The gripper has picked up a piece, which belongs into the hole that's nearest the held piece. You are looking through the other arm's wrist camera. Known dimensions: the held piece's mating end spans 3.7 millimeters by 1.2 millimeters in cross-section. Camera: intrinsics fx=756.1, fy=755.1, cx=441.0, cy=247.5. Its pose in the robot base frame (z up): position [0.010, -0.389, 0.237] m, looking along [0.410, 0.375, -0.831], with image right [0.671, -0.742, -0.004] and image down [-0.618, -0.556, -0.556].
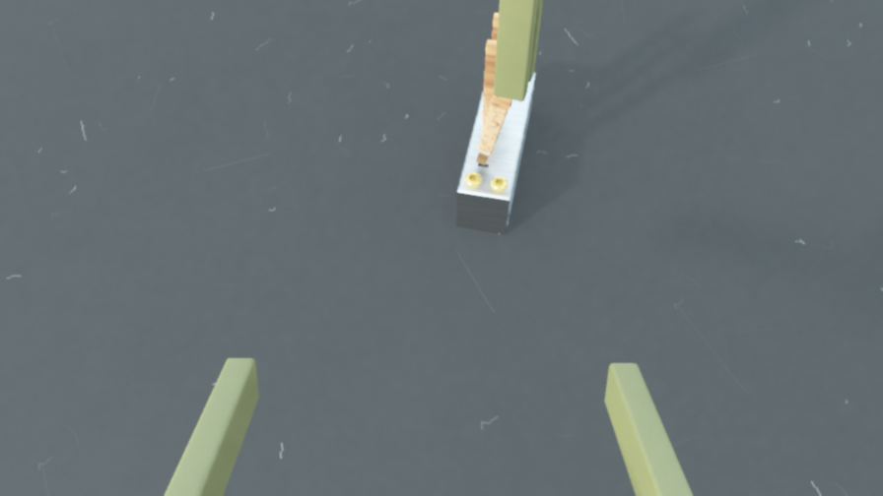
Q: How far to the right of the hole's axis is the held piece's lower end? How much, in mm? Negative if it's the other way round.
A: -1.0

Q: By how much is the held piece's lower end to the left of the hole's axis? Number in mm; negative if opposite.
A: 1.0

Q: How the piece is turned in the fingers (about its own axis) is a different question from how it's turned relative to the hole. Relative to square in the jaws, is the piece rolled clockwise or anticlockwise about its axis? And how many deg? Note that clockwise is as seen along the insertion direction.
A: Unclear from this view: probably between 14.0° clockwise and 17.0° anticlockwise. I'd look again from closer, or from another side.

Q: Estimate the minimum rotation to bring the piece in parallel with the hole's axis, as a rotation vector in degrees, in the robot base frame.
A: [-6, -10, 0]

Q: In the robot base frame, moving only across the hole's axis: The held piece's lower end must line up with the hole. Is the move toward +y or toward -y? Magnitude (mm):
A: -y, 0.4 mm

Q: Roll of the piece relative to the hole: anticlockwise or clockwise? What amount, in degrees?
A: Unclear from this view: somewhere between 24.0° clockwise and 7.0° anticlockwise. A closer look or another angle would help.

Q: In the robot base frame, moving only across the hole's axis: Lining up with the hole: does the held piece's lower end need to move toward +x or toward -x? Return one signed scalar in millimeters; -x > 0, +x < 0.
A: -1.1

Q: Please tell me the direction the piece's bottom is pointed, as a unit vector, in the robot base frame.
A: [-0.17, 0.11, -0.98]

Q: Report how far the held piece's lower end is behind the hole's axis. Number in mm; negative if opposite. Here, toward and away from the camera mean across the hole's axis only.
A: -0.6

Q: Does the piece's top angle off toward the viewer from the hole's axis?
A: no

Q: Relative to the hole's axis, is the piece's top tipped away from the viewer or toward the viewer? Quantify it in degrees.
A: away, 3.9°

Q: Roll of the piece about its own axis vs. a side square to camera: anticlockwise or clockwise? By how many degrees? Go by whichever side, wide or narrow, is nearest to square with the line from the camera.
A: Can't tell exactly from this view: somewhere between 29.0° clockwise and 2.0° anticlockwise. I'd look again from closer, or from another side.

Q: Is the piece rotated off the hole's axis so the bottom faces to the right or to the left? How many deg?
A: left, 10.9°

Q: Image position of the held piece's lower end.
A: (480, 162)

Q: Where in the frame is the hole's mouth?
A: (483, 165)

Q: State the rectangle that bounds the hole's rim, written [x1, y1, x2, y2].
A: [477, 162, 488, 167]

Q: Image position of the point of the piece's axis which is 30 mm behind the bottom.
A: (501, 101)

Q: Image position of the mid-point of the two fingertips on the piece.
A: (513, 86)

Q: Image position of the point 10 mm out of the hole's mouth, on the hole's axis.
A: (484, 147)

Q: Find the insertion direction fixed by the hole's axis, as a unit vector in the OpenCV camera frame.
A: [0.00, 0.56, 0.83]

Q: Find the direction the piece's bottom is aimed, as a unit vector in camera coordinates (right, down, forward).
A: [-0.19, 0.59, 0.79]

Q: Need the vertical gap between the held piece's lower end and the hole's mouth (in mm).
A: 2.2 mm

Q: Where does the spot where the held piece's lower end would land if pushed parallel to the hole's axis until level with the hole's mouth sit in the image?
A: (480, 166)

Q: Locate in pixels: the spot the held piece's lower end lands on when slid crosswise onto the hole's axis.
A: (483, 161)
